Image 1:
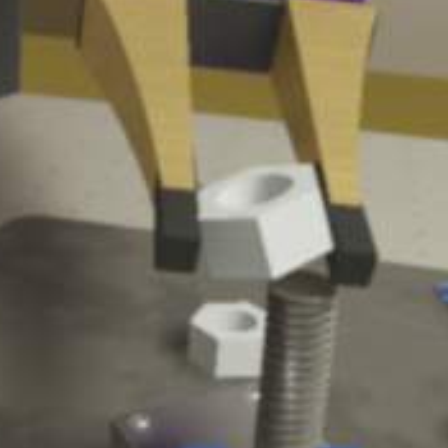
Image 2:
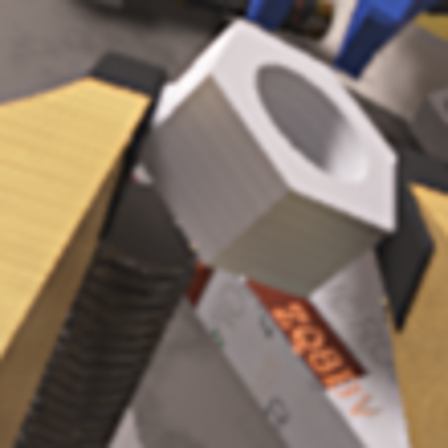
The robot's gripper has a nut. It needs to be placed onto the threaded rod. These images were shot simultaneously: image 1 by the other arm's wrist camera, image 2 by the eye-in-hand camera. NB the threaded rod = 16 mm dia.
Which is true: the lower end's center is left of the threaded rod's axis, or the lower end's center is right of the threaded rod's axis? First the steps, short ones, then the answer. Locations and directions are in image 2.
Lower end at [233, 193], threaded rod at [146, 219]
Gap along the axis ≈ 7.9 mm
Pushed straight on, it lands at [210, 242]
Its miss has a component of 67.2 px right
Scale that way ≈ 8.38 px/mm
Offset = 67.2 / 8.38 = 8.0 mm
Answer: right
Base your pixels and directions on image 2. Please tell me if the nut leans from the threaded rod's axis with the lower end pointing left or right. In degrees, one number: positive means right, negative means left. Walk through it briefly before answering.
Lower end at [233, 193]
10 mm back along its center line: [290, 140]
If it were straight, that would be at [266, 125]
The difference has a component of 28.6 px right
At about 8.98 px/mm, that's 28.6 / 8.98 = 3.2 mm
Its rear end leans asin(3.2 / 10) = 19° that way, so its lower end points left
Answer: -19
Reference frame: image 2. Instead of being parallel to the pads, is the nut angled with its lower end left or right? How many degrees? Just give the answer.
22° left
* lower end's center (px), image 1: [270, 248]
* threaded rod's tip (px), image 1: [303, 283]
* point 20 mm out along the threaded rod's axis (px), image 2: [204, 84]
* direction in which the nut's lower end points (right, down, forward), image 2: [-0.65, 0.63, 0.43]
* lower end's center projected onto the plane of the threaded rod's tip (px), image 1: [267, 283]
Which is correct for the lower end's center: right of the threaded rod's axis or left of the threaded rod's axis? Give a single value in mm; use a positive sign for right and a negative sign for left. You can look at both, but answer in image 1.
-7.8
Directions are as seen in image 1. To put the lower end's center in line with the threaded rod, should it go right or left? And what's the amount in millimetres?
7.8 mm right
